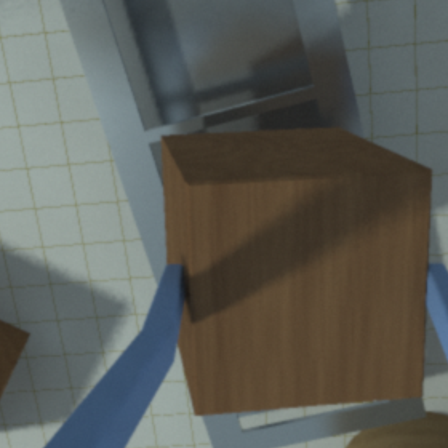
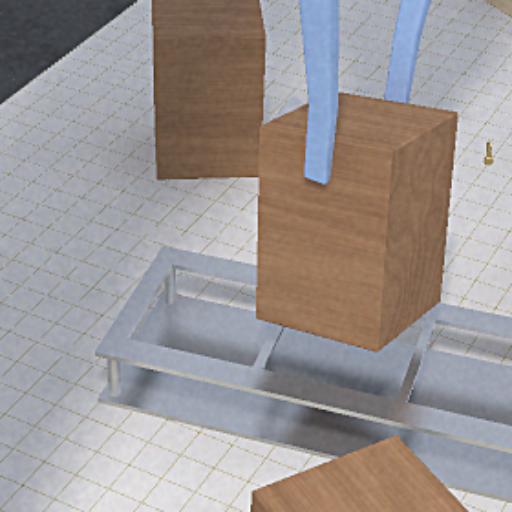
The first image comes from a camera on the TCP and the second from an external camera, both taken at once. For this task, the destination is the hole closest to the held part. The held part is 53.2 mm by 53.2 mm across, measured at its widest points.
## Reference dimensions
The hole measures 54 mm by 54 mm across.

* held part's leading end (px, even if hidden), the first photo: [252, 218]
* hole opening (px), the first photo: [253, 201]
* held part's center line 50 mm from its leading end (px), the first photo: [285, 262]
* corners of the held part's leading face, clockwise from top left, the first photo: [163, 137], [336, 129], [334, 294], [170, 305]
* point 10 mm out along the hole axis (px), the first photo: [253, 211]
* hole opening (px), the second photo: [346, 342]
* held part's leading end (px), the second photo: [348, 311]
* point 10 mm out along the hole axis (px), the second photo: [348, 323]
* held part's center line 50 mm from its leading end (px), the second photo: [355, 190]
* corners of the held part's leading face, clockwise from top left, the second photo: [258, 319], [323, 274], [437, 303], [377, 352]
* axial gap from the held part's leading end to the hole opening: 16.3 mm
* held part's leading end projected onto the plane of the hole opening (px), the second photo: [345, 343]
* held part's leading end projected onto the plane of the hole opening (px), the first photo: [252, 201]
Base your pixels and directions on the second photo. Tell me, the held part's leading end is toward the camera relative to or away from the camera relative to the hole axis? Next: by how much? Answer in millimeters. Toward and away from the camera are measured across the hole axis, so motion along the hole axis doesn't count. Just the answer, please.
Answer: toward, 0.2 mm
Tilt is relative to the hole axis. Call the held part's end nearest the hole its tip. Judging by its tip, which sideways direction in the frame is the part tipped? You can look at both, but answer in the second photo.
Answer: Right
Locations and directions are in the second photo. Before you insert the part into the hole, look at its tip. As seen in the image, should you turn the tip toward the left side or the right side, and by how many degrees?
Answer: The left side, 2 degrees
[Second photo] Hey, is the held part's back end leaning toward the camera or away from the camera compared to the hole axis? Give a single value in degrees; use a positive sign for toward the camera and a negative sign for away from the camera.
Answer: -13
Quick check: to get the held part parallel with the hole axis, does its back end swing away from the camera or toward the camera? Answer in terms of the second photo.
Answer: toward
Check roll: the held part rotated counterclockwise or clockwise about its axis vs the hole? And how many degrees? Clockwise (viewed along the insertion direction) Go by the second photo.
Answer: clockwise, 15°
